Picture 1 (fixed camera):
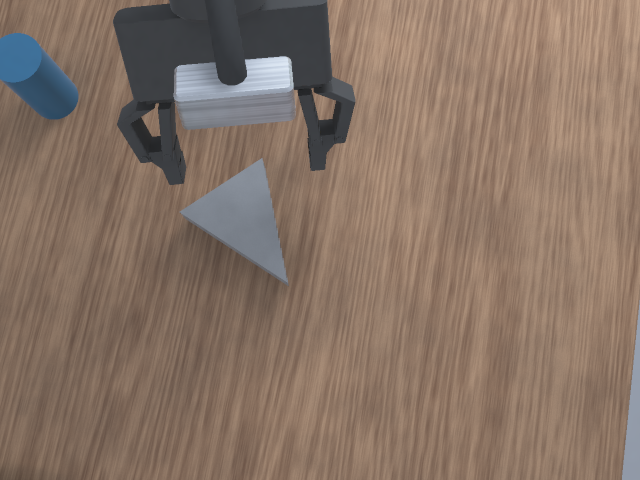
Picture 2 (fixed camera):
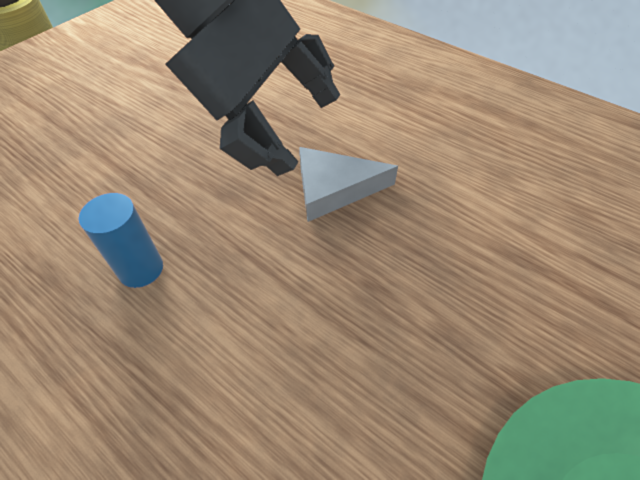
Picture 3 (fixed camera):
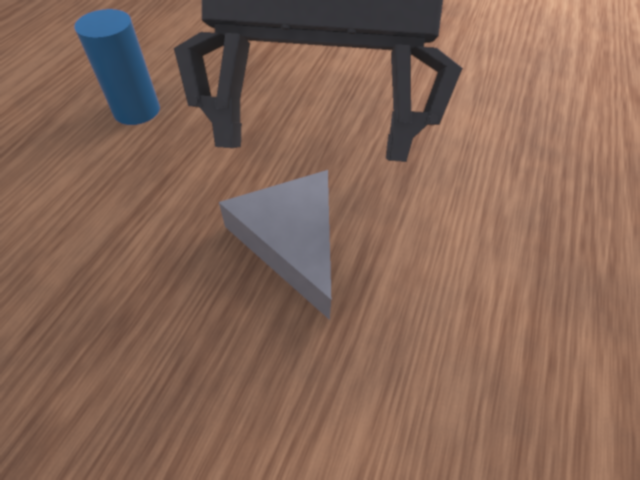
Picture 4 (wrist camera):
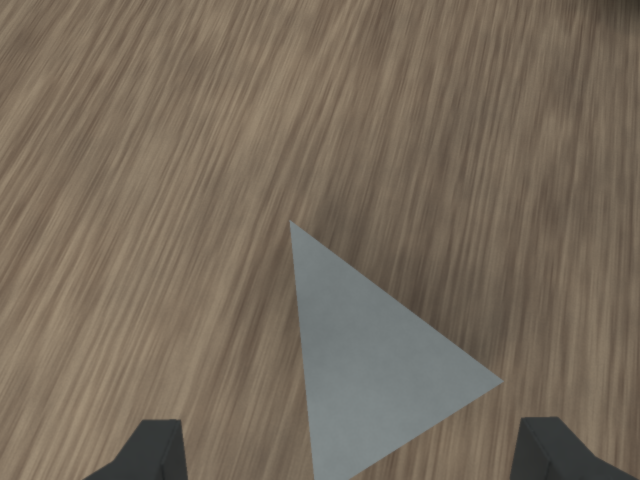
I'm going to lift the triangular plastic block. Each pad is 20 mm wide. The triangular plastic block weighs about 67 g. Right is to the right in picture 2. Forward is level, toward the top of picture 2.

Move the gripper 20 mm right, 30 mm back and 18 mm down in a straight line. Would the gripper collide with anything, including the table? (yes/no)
no
